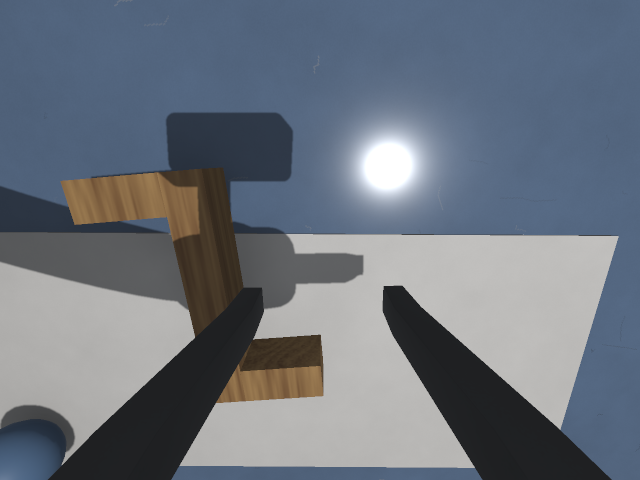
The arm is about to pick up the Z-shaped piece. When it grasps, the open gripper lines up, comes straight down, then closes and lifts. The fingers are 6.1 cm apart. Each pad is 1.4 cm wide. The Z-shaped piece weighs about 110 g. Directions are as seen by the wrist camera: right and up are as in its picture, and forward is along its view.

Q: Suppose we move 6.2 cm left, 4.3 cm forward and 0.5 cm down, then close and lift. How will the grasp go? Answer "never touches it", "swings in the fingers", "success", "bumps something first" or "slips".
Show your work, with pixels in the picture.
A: Open fingertips: (183, 293) and (274, 292)
Their height above the table: 1.1 cm
Way in: clear.
The fingers overlap it by 2.2 cm from their tips.
Width at the pads: 2.3 cm
Once gripped, the pads press on it head-on.
Weight: about 110 g
Center of mass: (216, 288), 0.6 cm horizontally from the middle of where it's gripped
The pads can hold that.
Answer: success

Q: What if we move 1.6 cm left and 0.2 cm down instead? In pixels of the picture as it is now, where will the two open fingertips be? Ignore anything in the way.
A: (232, 304) and (351, 303)

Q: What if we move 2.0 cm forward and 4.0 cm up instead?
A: (270, 223) and (375, 221)

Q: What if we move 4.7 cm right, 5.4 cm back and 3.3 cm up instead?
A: (376, 232) and (569, 229)

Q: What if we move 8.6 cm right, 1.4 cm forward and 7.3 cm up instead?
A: (421, 163) and (531, 161)

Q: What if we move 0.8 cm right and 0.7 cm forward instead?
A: (280, 298) and (394, 296)

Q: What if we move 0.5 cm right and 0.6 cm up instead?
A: (273, 288) and (393, 286)

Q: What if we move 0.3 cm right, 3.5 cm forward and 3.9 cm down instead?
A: (279, 349) and (375, 348)
